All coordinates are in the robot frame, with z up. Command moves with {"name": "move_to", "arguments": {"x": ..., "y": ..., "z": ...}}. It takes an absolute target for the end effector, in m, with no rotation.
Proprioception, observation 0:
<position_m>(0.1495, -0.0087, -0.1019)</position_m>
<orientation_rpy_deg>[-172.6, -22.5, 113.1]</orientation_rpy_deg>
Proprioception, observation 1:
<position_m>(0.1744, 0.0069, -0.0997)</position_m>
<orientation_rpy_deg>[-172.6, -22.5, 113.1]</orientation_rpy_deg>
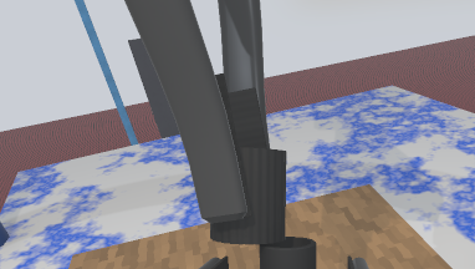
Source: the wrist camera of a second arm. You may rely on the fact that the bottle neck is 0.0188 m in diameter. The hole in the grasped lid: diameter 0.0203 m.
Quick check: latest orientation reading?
[-172.6, -22.5, 113.1]
